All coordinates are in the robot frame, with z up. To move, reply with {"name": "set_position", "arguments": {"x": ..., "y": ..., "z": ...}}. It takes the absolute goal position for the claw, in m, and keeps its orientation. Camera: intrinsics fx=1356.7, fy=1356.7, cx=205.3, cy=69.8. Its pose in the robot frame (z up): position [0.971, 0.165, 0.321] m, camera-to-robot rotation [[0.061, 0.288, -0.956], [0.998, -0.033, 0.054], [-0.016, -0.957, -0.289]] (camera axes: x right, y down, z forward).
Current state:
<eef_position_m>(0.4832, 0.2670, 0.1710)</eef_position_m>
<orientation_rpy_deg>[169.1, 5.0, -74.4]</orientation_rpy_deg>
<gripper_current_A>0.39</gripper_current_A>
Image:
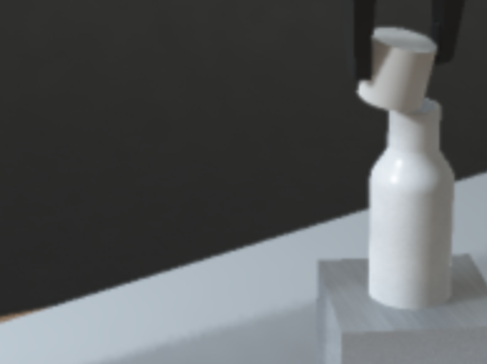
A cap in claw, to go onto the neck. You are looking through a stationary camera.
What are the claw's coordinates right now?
(0.4832, 0.2670, 0.1710)
